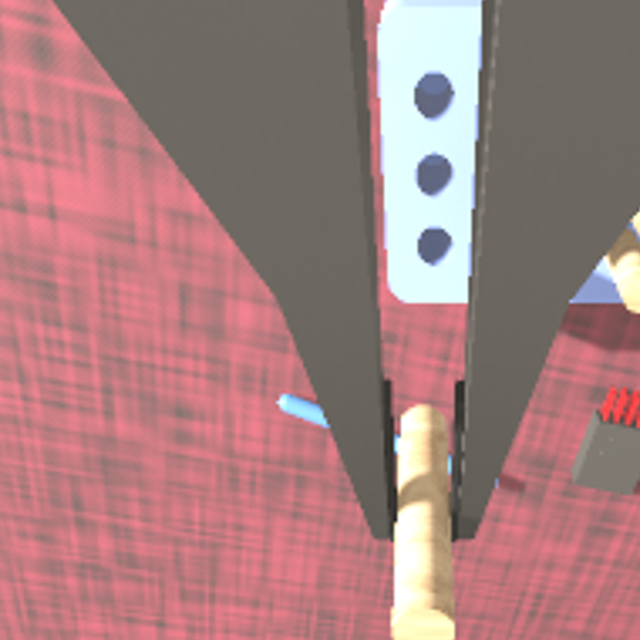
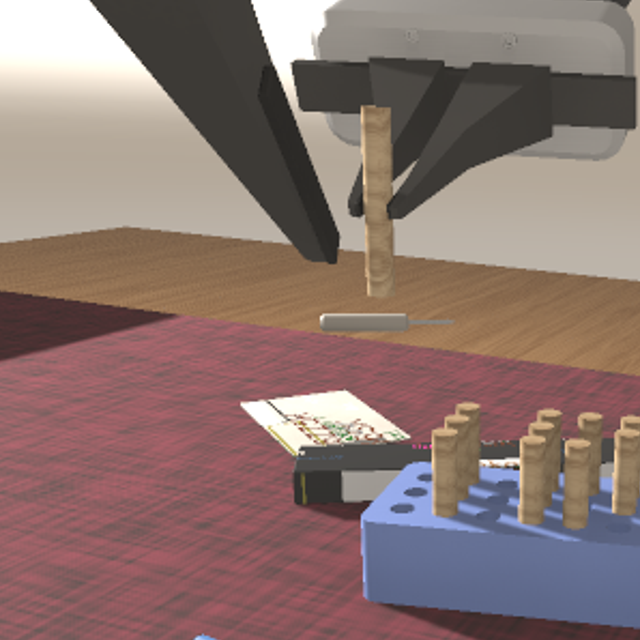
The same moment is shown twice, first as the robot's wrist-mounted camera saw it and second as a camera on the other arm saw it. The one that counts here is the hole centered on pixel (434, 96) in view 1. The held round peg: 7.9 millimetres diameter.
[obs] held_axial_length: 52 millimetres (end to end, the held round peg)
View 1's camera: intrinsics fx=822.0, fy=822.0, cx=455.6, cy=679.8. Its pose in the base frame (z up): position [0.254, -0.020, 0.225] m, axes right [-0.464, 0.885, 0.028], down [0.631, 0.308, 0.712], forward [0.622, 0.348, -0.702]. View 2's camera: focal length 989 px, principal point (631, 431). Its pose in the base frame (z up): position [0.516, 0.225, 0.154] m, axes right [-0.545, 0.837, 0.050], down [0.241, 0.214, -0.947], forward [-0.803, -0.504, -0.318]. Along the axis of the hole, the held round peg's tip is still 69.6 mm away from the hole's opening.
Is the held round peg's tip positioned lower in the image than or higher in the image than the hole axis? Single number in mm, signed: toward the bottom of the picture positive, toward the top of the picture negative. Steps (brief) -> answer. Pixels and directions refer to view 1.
Tip at (423, 427), hole at (434, 96)
Gap along the axis ≈ 69.6 mm
Pushed straight in, it lands at (423, 276)
Its miss has a component of 178.8 px toward the bottom of the picture
Scale that way ≈ 5.26 px/mm
Offset = 178.8 / 5.26 = 34.0 mm
Answer: 34.0
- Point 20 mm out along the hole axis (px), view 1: (435, 120)
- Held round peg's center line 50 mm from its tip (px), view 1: (423, 623)
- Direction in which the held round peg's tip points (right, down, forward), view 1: [-0.03, -0.71, 0.70]
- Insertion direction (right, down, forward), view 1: [-0.03, -0.71, 0.70]
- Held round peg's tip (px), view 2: (381, 294)
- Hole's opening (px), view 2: (429, 477)
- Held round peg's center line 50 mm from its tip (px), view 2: (375, 113)
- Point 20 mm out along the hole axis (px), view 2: (428, 422)
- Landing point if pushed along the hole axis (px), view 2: (388, 515)

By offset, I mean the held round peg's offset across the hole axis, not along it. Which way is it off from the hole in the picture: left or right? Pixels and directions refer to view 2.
Left

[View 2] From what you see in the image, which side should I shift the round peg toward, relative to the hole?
The right
